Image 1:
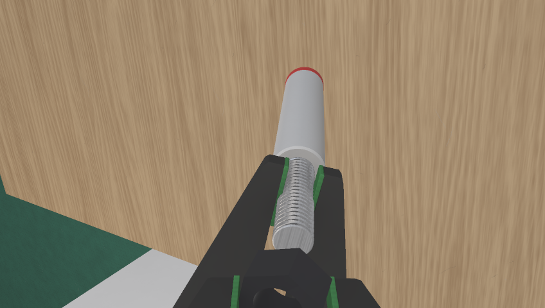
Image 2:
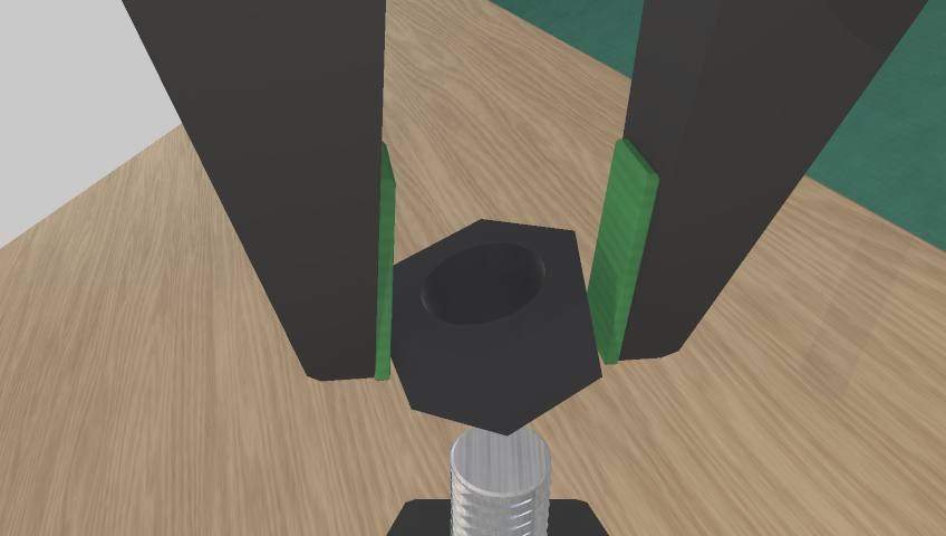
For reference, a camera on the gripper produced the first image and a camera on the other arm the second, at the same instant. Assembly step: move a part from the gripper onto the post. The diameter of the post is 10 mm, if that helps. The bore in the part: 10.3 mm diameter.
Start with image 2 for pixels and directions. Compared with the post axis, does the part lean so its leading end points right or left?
right
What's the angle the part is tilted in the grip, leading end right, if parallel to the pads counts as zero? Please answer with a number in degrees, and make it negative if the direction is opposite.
+18
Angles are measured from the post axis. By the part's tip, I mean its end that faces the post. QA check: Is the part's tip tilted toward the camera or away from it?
The tip is tilted 3° away from the camera.
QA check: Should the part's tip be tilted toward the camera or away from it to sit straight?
The tip should be tilted 3° toward the camera.
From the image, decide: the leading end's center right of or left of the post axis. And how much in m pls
right, 0.0001 m
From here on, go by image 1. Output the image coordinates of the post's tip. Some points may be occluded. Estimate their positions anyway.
[292, 242]
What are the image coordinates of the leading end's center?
[290, 279]
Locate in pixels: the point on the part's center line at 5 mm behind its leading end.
[283, 296]
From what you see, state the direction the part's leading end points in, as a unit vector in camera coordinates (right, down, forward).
[0.31, -0.45, 0.84]
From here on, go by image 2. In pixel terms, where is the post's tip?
[500, 455]
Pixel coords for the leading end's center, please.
[504, 357]
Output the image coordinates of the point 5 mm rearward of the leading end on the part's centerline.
[491, 314]
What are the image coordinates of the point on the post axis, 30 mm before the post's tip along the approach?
[508, 173]
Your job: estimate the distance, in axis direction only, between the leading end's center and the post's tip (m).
0.0121 m
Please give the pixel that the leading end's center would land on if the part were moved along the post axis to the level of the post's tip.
[501, 455]
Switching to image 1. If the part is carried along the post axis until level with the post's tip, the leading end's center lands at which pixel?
[293, 242]
